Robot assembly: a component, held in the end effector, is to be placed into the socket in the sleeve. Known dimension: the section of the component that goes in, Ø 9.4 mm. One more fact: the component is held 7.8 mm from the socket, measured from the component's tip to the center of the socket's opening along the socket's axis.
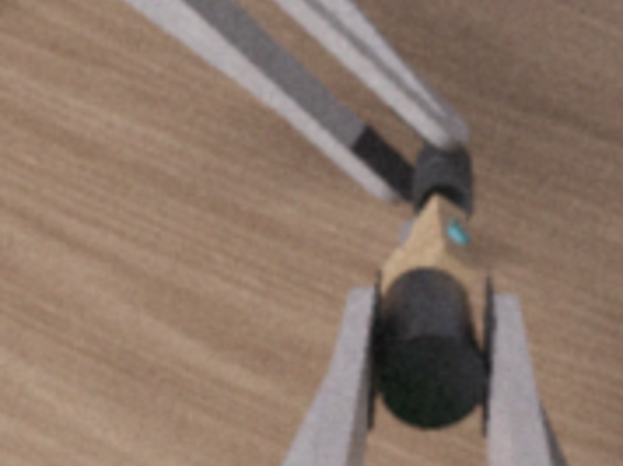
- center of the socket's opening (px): [443, 204]
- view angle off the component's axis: 18°
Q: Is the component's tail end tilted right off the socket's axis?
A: yes
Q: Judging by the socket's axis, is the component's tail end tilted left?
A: no
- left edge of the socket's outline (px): [419, 203]
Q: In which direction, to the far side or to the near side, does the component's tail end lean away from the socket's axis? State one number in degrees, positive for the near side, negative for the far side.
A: 10
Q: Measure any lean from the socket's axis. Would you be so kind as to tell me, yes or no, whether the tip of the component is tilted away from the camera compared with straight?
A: Yes
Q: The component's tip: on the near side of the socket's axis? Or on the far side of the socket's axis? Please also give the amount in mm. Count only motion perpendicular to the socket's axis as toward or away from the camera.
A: 4.4 mm to the far side
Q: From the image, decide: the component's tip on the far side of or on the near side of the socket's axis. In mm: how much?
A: 4.4 mm to the far side
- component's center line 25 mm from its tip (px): [422, 275]
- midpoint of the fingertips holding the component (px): [431, 327]
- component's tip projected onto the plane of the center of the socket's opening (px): [420, 221]
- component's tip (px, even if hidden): [419, 237]
